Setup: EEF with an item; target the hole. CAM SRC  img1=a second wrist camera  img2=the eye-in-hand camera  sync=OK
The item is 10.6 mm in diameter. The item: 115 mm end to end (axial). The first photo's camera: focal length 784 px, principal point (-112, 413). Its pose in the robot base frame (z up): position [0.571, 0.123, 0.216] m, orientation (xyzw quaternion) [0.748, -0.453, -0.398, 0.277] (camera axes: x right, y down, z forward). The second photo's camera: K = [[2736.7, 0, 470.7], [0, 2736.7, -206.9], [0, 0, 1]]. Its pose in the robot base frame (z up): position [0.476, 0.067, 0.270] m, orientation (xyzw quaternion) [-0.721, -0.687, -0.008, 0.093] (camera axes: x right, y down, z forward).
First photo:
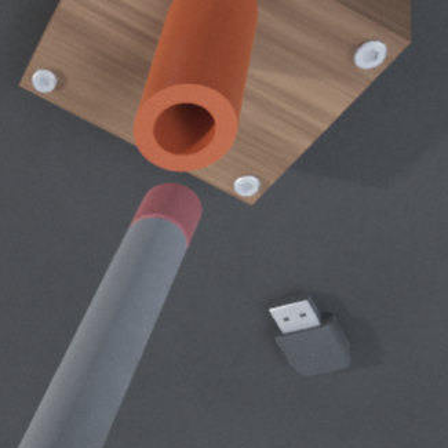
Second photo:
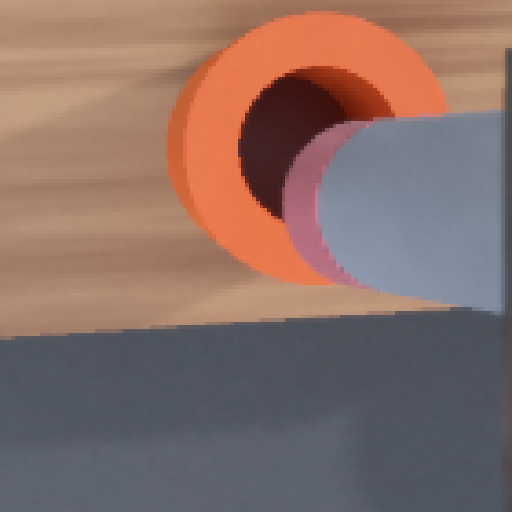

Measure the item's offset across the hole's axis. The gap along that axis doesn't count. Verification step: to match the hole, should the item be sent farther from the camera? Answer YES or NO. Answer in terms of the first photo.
YES
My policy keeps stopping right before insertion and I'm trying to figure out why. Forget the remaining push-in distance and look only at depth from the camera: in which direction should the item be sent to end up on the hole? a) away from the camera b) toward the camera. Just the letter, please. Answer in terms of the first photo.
a
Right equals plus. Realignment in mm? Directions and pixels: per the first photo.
-1 mm
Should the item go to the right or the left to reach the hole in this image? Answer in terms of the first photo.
The left
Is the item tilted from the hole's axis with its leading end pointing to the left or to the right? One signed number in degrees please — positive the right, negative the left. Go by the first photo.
7
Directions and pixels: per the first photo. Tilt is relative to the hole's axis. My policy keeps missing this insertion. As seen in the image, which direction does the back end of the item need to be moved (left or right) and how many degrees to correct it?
Right, 7 degrees
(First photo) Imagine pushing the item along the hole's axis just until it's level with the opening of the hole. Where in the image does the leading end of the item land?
(194, 116)
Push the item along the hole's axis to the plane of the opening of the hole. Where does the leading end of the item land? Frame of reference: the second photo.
(322, 194)
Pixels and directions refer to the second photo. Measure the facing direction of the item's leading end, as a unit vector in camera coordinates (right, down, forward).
[-0.27, 0.13, 0.95]
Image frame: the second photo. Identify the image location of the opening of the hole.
(320, 148)
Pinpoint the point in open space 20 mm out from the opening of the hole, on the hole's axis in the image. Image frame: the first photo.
(169, 190)
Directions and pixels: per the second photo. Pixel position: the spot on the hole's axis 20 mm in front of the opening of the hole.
(345, 149)
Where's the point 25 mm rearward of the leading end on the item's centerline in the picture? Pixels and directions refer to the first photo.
(132, 291)
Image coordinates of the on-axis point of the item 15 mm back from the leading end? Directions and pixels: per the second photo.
(417, 206)
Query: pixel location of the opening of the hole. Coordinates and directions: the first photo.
(184, 129)
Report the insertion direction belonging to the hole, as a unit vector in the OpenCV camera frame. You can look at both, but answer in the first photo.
[0.34, -0.78, 0.53]
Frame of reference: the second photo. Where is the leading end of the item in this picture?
(360, 203)
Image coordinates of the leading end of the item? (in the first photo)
(172, 205)
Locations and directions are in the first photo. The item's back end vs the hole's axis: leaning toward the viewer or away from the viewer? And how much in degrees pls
3° toward
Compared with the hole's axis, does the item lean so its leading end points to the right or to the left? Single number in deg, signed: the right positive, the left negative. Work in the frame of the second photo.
-7
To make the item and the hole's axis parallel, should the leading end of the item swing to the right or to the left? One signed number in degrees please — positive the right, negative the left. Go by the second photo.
7
